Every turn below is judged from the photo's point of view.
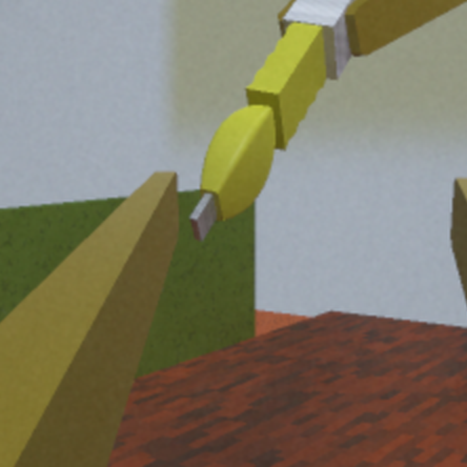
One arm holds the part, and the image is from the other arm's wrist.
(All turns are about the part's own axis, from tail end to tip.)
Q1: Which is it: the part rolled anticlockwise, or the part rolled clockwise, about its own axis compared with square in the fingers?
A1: clockwise
